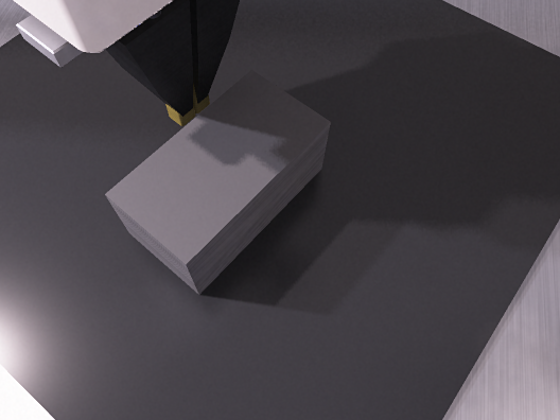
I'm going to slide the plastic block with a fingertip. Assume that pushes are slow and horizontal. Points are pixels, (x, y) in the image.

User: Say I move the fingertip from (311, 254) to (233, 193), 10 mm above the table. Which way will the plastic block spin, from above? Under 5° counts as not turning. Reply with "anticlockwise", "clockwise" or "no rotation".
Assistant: no rotation
